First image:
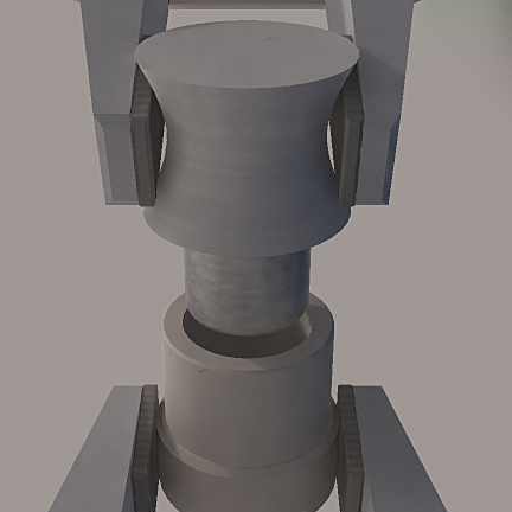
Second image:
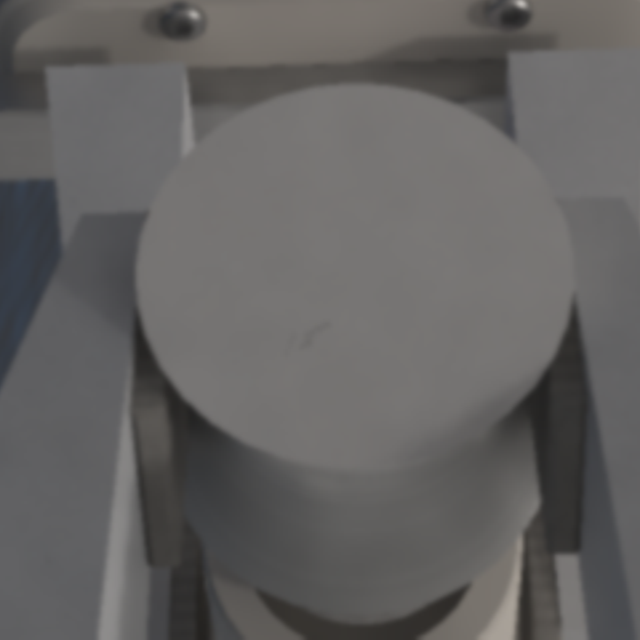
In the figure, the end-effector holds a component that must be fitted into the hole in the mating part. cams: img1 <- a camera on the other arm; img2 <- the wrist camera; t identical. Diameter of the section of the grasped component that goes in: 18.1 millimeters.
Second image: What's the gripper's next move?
It's lined up and straight, so slide it straight in.

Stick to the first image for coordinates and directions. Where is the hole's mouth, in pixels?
(247, 320)

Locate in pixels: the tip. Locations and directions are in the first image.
(247, 302)

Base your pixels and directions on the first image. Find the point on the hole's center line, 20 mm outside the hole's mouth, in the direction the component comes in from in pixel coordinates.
(247, 198)

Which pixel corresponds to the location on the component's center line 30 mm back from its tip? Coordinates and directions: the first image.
(246, 110)

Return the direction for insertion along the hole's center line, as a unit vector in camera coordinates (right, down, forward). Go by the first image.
[0.00, 0.89, 0.46]

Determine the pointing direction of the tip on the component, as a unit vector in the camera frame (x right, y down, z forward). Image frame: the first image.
[0.00, 0.89, 0.46]

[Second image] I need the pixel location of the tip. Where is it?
(362, 515)

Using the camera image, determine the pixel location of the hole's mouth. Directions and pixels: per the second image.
(361, 531)

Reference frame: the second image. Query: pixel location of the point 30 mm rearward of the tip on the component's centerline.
(356, 324)

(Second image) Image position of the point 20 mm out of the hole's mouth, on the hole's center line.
(357, 413)

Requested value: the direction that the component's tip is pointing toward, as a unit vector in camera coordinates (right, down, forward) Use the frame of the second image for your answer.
[0.02, 0.67, 0.74]

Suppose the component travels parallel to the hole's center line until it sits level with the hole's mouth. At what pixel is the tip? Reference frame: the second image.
(362, 531)

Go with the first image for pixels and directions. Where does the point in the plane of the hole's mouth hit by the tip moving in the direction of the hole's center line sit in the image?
(247, 319)
